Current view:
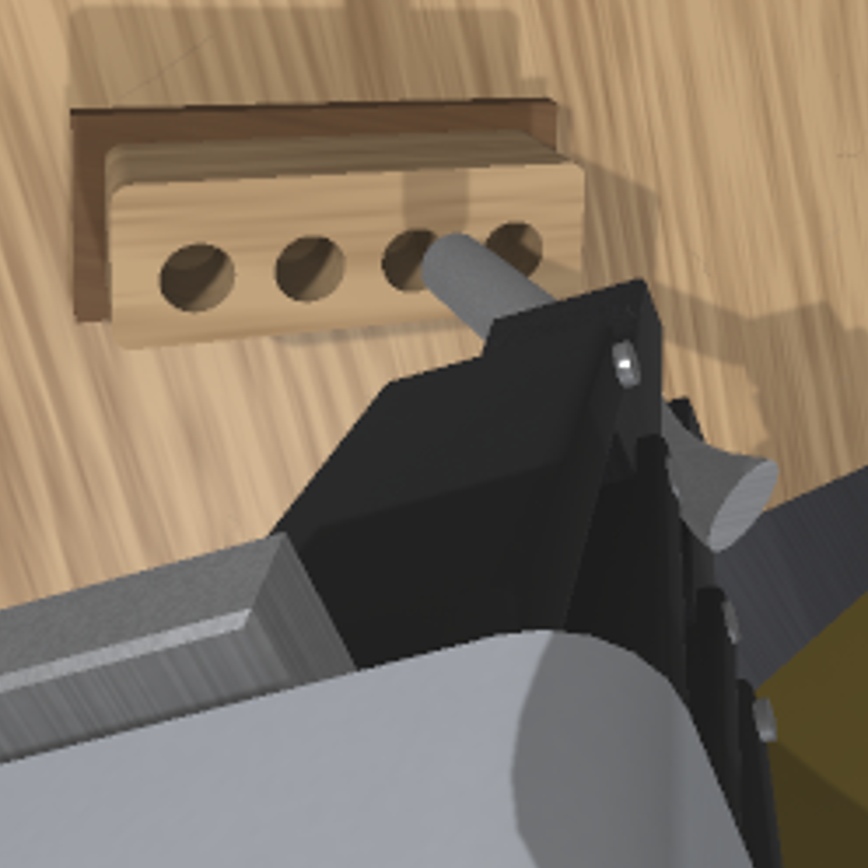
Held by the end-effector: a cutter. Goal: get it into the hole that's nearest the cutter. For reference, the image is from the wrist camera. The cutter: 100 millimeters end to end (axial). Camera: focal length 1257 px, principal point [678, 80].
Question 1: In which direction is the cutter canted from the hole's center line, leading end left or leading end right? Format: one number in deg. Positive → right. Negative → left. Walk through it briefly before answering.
Leading end at [451, 263]
50 mm back along its center line: [563, 356]
If it were straight, that would be at [543, 365]
The difference has a component of 20.9 px right
At about 6.47 px/mm, that's 20.9 / 6.47 = 3.2 mm
Its tail end leans asin(3.2 / 50) = 4° that way, so its leading end points left
Answer: -4
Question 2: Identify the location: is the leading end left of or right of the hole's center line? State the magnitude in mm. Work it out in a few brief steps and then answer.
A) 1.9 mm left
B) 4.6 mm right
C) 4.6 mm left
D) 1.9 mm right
Leading end at [451, 263], hole at [415, 260]
Gap along the axis ≈ 8.8 mm
Pushed straight in, it lands at [438, 250]
Its miss has a component of 24.1 px right
Scale that way ≈ 5.28 px/mm
Offset = 24.1 / 5.28 = 4.6 mm
Answer: B
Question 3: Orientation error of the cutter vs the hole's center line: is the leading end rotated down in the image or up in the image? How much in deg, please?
Down, 1 deg
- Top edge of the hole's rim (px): [413, 228]
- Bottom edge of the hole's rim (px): [416, 292]
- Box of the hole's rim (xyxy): [382, 228, 447, 292]
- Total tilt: 4 deg
